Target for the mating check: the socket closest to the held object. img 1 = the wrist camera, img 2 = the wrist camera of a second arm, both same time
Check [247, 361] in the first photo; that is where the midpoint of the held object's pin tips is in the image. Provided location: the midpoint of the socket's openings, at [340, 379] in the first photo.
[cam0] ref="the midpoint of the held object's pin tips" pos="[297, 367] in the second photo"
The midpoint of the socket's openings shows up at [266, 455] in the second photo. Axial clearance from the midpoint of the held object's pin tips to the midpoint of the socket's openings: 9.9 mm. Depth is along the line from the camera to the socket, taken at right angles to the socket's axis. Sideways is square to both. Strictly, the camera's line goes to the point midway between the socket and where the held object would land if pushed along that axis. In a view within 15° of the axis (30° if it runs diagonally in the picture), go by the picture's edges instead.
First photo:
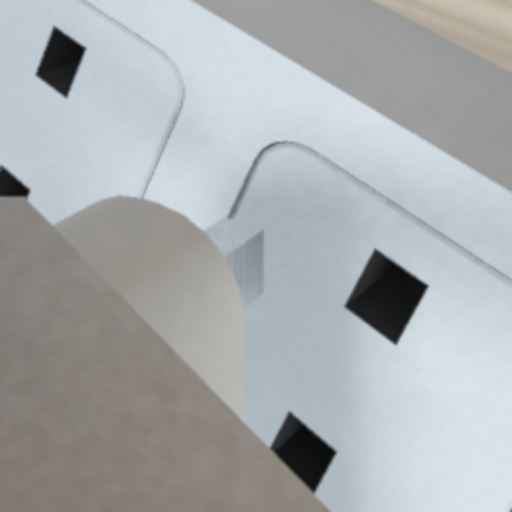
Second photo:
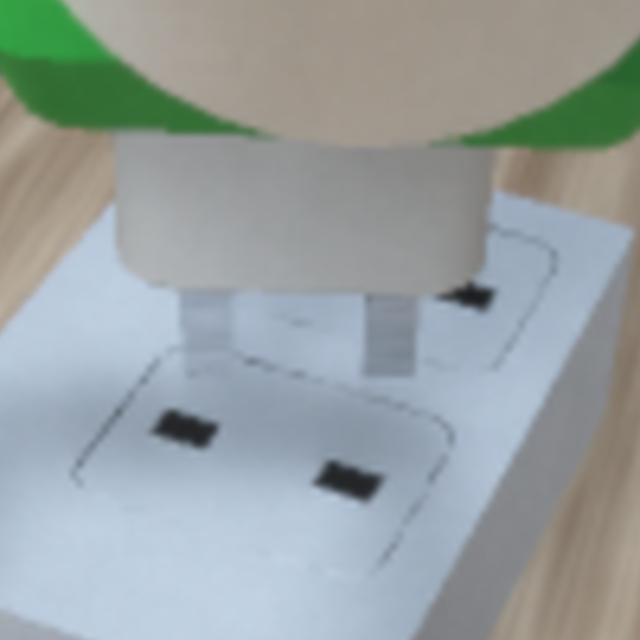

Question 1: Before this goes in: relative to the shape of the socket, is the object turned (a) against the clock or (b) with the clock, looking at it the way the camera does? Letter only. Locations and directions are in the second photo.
a
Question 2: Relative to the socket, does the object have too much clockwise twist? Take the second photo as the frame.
No.
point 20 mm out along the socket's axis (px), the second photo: [272, 327]
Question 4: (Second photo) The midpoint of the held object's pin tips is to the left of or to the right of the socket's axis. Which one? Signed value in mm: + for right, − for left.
+3
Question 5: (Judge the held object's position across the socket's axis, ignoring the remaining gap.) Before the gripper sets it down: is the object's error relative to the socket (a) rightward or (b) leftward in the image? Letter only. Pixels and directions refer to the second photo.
a
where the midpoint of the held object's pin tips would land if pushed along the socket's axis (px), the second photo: [294, 428]
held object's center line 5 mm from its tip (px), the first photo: [224, 381]
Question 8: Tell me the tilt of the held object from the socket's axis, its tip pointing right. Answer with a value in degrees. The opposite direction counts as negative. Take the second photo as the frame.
+1
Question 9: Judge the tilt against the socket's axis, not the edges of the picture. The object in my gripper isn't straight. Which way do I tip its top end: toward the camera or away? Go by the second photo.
Away from the camera.
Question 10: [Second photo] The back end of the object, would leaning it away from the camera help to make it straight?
Yes
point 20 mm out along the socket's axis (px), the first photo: [250, 461]
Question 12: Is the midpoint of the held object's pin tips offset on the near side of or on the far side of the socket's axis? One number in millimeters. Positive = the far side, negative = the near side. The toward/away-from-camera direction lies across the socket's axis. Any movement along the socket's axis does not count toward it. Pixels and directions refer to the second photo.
+5
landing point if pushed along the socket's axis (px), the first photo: [290, 327]
